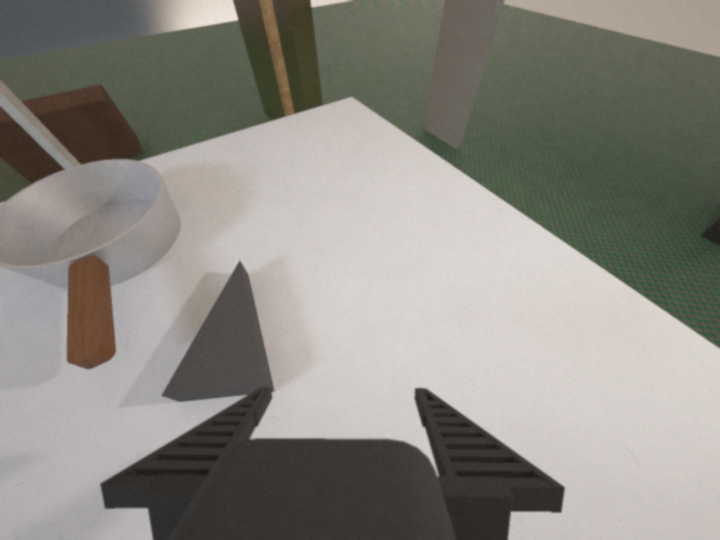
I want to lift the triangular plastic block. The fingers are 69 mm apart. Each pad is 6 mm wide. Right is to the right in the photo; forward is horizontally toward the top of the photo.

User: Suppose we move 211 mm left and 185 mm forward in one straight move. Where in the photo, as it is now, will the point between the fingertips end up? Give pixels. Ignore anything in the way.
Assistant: (113, 168)

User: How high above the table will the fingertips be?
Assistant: 96 mm

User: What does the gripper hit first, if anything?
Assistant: Nothing
